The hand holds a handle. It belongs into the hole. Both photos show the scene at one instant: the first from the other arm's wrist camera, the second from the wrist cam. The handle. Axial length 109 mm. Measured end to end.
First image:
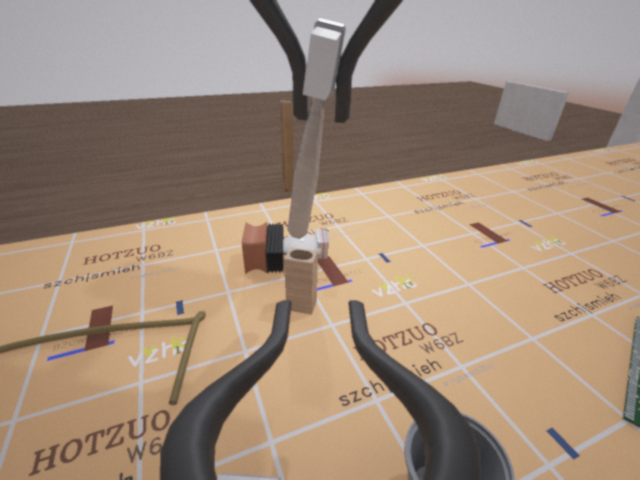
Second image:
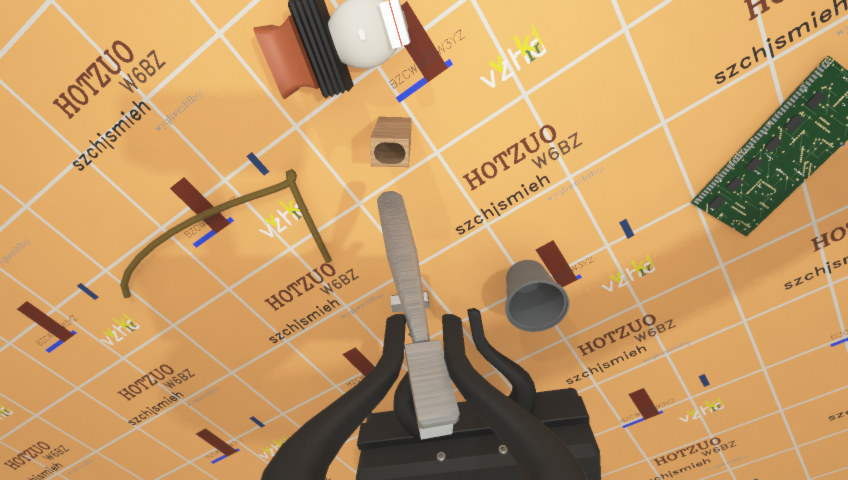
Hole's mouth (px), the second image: (389, 153)
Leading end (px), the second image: (388, 195)
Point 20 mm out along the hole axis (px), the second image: (386, 167)
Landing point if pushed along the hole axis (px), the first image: (297, 266)
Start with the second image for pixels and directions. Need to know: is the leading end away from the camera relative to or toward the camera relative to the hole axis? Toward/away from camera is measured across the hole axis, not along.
Away
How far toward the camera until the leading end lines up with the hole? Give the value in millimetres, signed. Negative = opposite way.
12.1
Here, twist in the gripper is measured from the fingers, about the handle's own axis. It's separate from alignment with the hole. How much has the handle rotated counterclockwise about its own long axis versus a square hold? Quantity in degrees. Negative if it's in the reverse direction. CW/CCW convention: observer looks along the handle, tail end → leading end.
-1.0
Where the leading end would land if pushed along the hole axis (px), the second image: (392, 177)
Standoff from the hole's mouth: 22.2 mm
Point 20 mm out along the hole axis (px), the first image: (300, 227)
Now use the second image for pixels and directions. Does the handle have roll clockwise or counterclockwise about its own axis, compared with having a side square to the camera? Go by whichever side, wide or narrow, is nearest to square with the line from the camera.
Clockwise
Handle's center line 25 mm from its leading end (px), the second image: (396, 228)
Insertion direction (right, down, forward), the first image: [-0.02, 0.84, 0.54]
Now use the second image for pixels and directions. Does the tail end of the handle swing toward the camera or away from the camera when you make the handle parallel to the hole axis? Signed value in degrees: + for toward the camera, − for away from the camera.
8.3
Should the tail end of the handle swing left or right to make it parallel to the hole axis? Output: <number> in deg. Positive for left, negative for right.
12.8
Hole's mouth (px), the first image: (301, 254)
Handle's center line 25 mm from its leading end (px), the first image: (301, 202)
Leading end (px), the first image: (296, 235)
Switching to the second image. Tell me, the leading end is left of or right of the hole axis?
Right
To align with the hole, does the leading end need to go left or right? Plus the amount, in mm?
3.5 mm left
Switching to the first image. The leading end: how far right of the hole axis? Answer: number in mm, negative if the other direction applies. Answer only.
-2.6
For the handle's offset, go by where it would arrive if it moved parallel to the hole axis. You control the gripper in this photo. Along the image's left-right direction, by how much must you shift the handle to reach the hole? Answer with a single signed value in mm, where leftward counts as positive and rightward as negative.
-2.6 mm
